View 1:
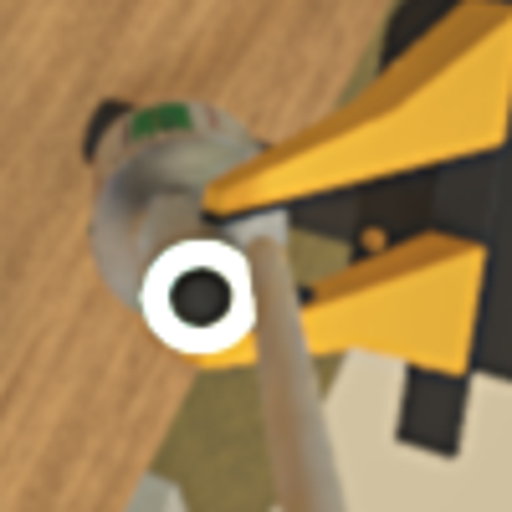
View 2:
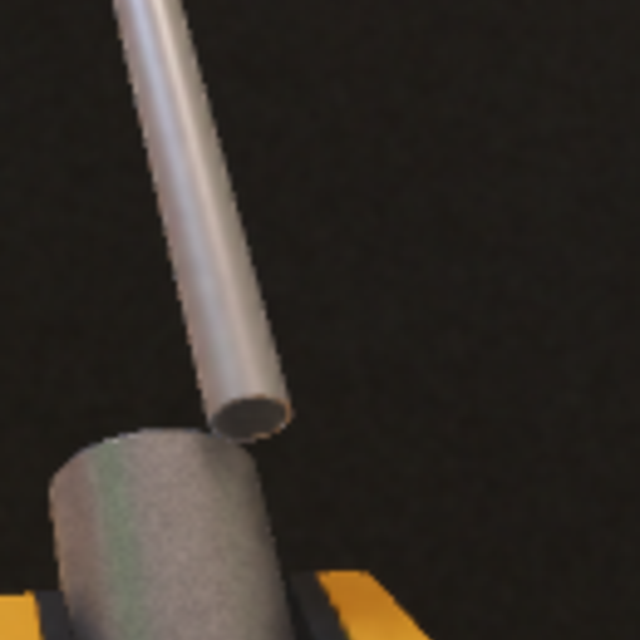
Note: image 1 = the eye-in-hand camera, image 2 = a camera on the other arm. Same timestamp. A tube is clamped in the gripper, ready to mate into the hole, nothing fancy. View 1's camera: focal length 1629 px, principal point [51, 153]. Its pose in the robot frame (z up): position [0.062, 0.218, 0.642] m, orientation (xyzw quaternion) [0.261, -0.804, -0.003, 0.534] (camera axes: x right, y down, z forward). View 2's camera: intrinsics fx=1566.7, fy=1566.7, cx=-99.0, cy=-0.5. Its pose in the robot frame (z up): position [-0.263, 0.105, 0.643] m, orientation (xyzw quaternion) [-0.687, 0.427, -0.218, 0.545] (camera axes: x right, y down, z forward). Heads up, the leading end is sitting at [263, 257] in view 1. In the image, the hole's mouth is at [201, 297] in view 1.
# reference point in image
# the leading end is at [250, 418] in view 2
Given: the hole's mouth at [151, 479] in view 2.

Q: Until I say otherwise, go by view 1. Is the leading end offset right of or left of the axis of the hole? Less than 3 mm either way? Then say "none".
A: right
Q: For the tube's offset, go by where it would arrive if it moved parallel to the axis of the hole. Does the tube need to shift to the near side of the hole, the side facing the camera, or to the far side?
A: far
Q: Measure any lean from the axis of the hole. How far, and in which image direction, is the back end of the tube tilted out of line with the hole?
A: 2.5° to the left
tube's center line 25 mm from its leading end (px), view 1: [273, 308]
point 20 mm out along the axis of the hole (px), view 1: [210, 340]
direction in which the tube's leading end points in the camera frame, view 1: [0.07, -0.22, 0.97]
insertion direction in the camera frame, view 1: [0.03, -0.21, 0.98]
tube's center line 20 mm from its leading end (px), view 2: [201, 221]
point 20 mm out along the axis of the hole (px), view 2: [116, 279]
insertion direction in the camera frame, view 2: [0.05, 0.71, -0.70]
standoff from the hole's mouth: 0 mm
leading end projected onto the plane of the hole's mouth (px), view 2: [251, 421]
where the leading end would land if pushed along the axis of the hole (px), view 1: [263, 256]
